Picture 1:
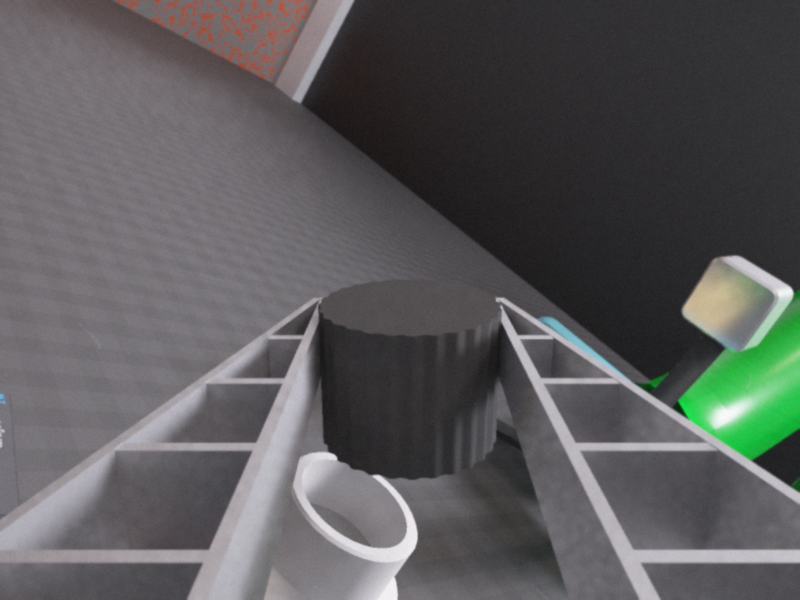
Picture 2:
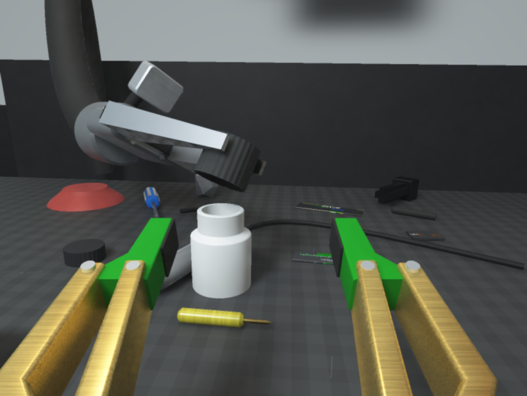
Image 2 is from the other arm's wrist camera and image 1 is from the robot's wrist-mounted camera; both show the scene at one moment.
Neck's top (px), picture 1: (355, 501)
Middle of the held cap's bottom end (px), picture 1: (409, 431)
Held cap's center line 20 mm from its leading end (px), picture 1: (409, 353)
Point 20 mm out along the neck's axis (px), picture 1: (397, 438)
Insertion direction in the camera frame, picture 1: [-0.51, 0.82, 0.26]
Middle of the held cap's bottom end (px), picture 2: (219, 181)
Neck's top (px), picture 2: (220, 209)
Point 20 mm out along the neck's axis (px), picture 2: (220, 183)
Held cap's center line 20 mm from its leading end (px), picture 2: (229, 157)
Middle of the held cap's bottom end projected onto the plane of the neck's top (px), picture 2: (220, 210)
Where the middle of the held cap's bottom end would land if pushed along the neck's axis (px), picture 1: (362, 501)

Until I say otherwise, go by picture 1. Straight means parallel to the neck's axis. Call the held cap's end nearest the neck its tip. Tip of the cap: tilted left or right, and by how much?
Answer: Right by 29°

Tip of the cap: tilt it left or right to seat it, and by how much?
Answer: Left by 29°

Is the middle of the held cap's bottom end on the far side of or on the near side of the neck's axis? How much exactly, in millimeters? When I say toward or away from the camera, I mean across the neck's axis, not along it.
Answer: 2 mm to the far side

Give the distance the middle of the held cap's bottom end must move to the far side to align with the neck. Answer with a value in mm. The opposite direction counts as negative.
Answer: -2

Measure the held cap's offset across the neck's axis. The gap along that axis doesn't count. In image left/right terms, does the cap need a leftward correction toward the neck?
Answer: Yes

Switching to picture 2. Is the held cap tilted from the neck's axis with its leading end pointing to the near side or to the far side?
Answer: Near side

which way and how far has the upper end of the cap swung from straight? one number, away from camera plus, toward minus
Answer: +20°

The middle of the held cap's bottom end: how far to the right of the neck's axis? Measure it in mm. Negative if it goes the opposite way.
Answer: -1

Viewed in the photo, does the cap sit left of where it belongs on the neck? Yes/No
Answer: Yes
